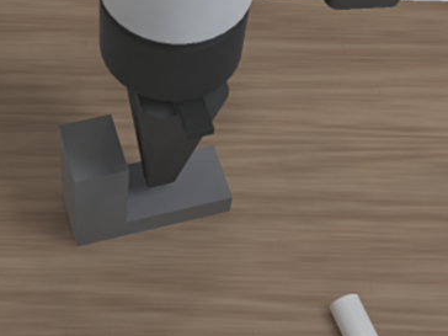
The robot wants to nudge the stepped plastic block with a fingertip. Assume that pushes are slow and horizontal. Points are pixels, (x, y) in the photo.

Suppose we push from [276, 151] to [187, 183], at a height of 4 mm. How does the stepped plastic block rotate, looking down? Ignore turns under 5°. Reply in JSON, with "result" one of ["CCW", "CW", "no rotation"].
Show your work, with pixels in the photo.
In the photo, it goes mostly left.
The center of mass is at [119, 184]. Projected to the push's height, it's at [118, 204].
The push's line passes through the center of mass.
Pushing left, through the center of mass, slides it with almost no turn.
Answer: {"result": "no rotation"}
